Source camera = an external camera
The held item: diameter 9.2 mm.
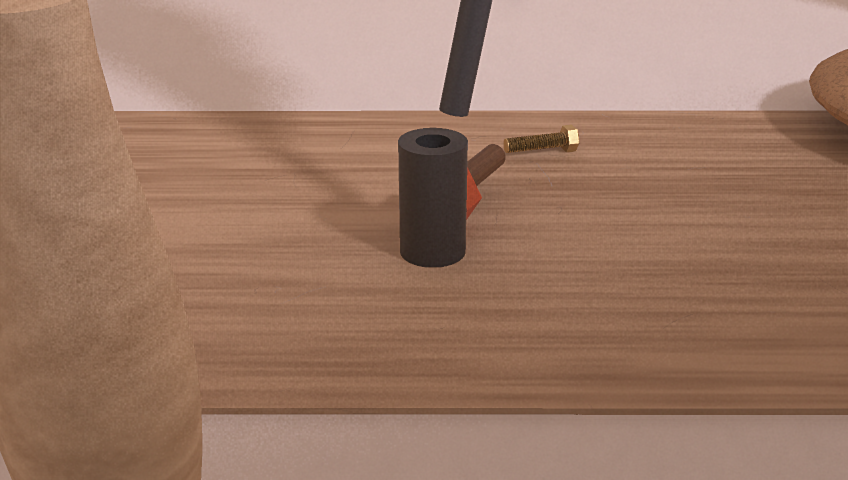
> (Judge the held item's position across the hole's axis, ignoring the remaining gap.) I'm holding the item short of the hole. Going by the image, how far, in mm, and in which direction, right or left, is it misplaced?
6.3 mm, right

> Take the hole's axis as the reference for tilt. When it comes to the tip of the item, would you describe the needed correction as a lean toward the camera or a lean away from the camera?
Away

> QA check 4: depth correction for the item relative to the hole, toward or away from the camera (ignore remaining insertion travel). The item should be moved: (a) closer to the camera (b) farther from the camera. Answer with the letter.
a

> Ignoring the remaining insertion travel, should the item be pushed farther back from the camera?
No.

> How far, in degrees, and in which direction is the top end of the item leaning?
10.6° to the right
